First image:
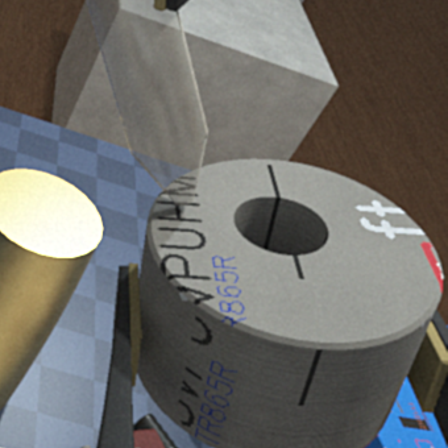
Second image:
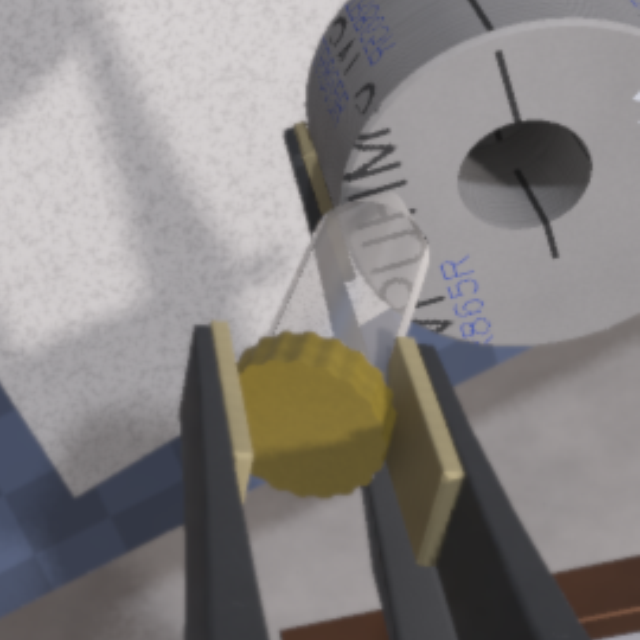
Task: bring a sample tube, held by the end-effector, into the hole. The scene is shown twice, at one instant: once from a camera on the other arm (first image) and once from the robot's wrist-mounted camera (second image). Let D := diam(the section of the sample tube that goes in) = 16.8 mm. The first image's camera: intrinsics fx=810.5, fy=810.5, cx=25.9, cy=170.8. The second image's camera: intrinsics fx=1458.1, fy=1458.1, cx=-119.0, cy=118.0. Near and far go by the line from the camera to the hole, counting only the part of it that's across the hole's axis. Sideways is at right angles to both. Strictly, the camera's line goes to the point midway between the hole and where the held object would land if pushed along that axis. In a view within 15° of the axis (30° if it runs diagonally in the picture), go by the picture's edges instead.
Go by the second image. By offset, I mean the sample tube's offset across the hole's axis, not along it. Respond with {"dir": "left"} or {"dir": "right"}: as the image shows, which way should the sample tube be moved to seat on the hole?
{"dir": "right"}
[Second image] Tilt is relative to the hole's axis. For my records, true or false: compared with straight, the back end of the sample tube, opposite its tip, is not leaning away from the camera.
True
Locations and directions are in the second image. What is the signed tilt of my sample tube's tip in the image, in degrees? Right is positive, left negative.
18°
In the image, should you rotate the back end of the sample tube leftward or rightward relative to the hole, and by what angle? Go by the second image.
Rightward, 18°
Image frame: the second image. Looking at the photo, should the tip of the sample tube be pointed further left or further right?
It should be pointed further left.
